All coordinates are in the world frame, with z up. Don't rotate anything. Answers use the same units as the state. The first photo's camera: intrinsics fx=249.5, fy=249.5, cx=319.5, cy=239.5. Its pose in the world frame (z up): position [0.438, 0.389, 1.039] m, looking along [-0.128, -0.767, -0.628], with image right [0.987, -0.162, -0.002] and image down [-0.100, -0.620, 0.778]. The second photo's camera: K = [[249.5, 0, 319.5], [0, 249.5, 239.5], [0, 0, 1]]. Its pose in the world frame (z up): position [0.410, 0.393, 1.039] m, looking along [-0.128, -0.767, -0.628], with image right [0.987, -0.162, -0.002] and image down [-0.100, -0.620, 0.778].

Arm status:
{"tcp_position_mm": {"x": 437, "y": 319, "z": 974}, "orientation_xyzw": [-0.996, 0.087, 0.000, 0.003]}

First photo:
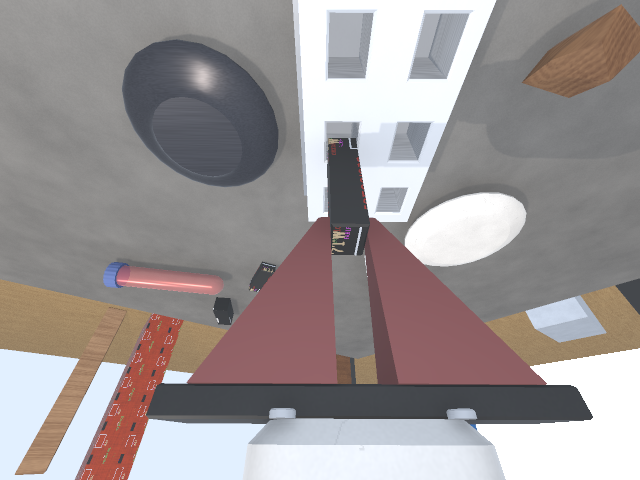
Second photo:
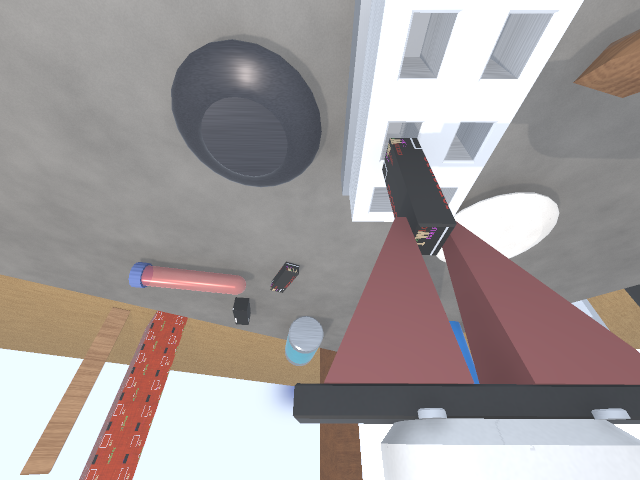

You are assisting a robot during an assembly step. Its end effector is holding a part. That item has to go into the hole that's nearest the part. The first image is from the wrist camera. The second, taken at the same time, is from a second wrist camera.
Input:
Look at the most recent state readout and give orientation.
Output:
[-0.996, 0.087, 0.000, 0.003]

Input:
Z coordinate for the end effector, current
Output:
974

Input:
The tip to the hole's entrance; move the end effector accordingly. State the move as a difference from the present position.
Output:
{"x": 1, "y": 5, "z": -1}
